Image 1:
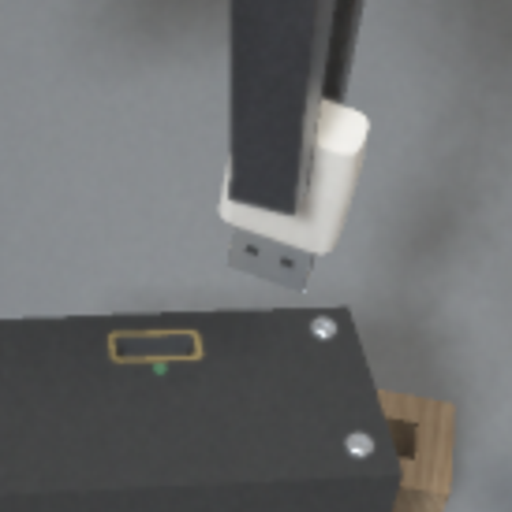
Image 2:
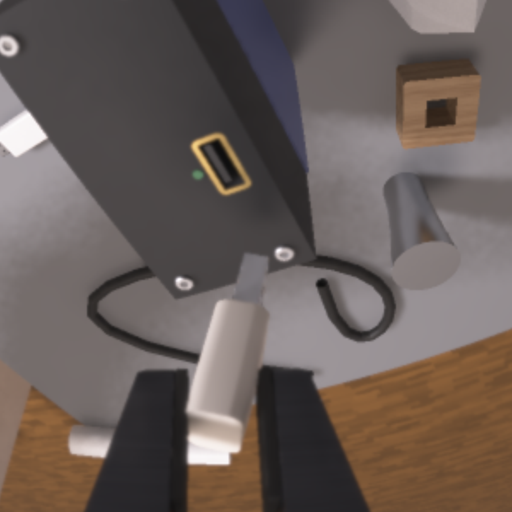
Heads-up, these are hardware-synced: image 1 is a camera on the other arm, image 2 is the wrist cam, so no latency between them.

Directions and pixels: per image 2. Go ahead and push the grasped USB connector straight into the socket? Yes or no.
No. Swing the grasped USB connector's back end 10.5° right and 4.9° to the near side, pivoting on its tip. Roll it 27.1° counterclockwise, as seen from its back end. Move the grasped USB connector 7.0 mm left and 14.1 mm to the near side. Then slide it straight in.
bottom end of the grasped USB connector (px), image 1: (268, 269)
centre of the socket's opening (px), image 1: (155, 346)
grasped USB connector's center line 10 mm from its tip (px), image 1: (278, 226)
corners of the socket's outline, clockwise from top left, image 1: (113, 336), (192, 333), (197, 355), (117, 358)
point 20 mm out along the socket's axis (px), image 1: (165, 246)
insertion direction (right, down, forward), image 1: [0.00, 0.65, 0.76]
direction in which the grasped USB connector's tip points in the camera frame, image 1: [0.00, 0.48, 0.88]
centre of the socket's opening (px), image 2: (222, 165)
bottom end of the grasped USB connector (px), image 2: (255, 273)
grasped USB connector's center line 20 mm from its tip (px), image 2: (232, 365)
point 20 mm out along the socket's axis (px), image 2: (216, 238)
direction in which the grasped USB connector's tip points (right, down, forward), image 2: [0.25, -0.60, 0.76]
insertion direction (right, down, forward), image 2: [0.07, -0.54, 0.84]
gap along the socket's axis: 15.0 mm
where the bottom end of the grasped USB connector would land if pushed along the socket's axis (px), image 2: (255, 219)
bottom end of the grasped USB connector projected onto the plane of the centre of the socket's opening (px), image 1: (256, 342)
